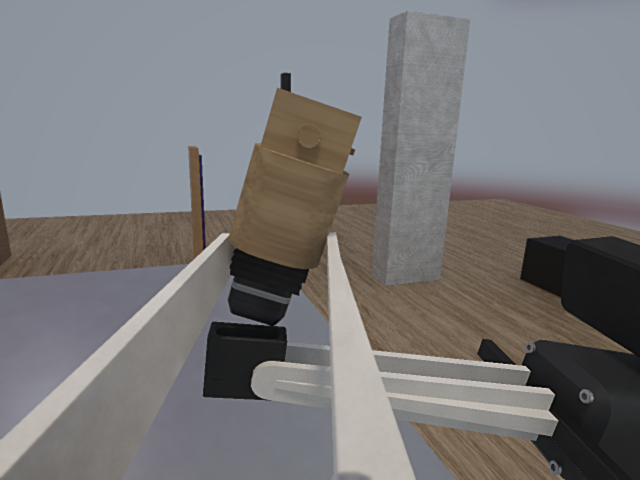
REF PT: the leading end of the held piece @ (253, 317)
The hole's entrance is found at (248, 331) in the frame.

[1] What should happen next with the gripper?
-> Swing the held piece's back end 10 degrees to the left, pivoting on its tip. Twist it 7 degrees anticlockwise, as seen from its back end. Move the held piece 1.1 mm to the left and 3.5 mm nearer to the camera. Then guide it straight in.
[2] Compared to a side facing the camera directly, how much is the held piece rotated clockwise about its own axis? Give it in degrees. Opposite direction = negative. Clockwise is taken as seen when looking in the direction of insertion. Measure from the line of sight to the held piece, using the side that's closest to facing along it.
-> +1
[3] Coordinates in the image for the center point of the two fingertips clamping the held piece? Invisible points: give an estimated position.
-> (281, 247)
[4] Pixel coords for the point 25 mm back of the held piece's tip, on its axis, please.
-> (273, 253)
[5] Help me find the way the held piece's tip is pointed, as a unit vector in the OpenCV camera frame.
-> [-0.31, 0.92, 0.23]
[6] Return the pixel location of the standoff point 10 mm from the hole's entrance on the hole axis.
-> (251, 305)
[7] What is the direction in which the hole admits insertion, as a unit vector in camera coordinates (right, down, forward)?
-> [-0.14, 0.96, 0.26]
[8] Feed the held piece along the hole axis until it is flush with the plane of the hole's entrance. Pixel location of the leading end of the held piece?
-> (252, 326)
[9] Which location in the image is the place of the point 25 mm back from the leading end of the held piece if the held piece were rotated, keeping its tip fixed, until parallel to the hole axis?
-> (260, 251)
